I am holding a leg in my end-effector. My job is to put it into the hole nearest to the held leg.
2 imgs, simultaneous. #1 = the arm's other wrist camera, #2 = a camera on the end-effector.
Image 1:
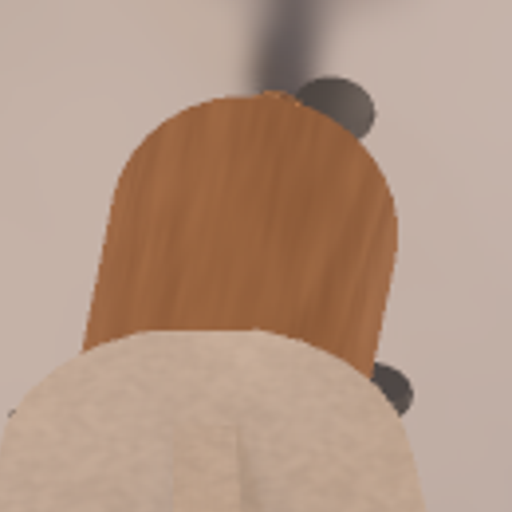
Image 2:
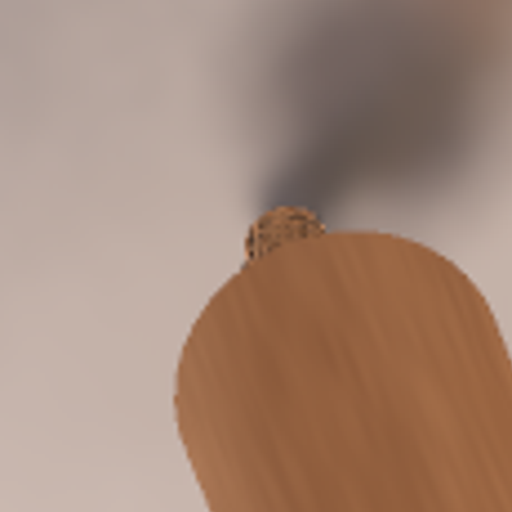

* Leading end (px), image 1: (275, 123)
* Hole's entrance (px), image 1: (333, 112)
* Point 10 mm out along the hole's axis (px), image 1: (324, 182)
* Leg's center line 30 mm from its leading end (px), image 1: (244, 273)
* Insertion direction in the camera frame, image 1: [0.12, -0.49, 0.86]
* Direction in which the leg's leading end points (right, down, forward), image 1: [0.11, -0.28, 0.95]
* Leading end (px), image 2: (284, 244)
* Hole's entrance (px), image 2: (285, 286)
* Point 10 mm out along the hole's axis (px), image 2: (274, 348)
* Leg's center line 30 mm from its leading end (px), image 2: (363, 440)
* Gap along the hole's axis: 2.8 mm
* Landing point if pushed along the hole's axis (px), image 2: (287, 228)
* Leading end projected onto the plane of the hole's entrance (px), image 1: (278, 104)
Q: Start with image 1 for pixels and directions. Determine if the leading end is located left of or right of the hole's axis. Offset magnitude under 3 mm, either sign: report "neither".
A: Left
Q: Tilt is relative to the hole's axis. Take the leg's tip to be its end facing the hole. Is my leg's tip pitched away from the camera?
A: Yes.
